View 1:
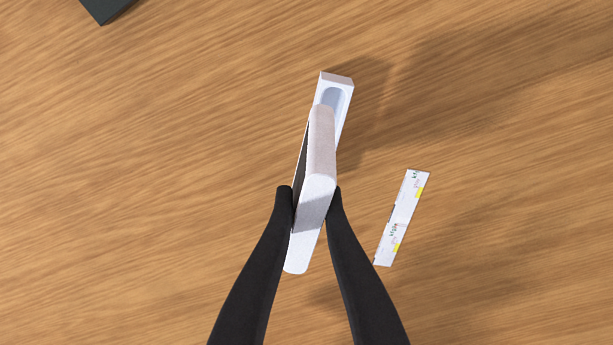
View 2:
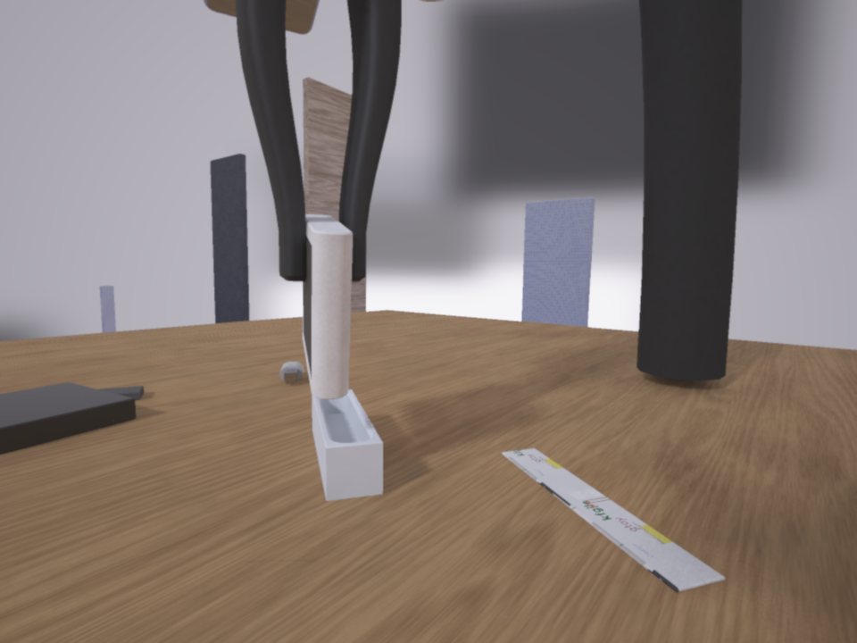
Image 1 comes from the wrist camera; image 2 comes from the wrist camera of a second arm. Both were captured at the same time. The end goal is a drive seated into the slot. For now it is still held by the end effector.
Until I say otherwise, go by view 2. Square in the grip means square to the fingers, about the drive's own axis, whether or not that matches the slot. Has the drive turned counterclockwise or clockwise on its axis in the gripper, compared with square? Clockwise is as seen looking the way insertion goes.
Clockwise
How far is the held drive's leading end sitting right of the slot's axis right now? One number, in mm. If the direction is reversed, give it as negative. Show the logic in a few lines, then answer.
Leading end at (322, 363), slot at (341, 412)
Gap along the axis ≈ 20.9 mm
Pushed straight in, it lands at (322, 414)
Its miss has a component of 18.7 px left
Scale that way ≈ 2.55 px/mm
Offset = 18.7 / 2.55 = 7.3 mm
Answer: -7.3
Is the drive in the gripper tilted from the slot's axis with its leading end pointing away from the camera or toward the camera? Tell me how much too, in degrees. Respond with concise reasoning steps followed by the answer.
If it were straight, the drive would be seen about 79° from end-on
It's seen about 68° from end-on
Its rear end leans 79 - 68 = 11° toward the camera, so its leading end points away from the camera
Answer: Away, 11°
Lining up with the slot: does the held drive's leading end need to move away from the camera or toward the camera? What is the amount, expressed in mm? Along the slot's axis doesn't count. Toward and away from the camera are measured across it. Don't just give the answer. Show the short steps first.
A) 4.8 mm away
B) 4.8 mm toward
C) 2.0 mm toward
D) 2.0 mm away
View 2: leading end at (322, 363), slot at (341, 412)
View 1: leading end at (310, 156), slot at (322, 141)
Let g be the gap along the axis, d the offset away from view 2's camera, and s the offset to the right in view 2
s ≈ -7.3 mm
In view 2 it looks 19.4 mm out along the axis: 0.96 g + 0.29 d + 0.01 s = 19.4
In view 1 it looks 7.5 mm out along the axis: 0.41 g - 0.83 d + 0.37 s = 7.5
Solving: g = 20.9 mm, d = -2.0 mm
Answer: D
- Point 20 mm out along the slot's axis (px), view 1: (324, 156)
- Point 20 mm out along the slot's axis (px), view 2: (341, 363)
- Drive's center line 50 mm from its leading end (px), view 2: (324, 234)
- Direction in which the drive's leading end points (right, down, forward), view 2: [-0.07, 0.96, 0.28]
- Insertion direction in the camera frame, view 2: [-0.02, 0.99, 0.11]
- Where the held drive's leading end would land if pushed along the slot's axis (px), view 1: (310, 140)
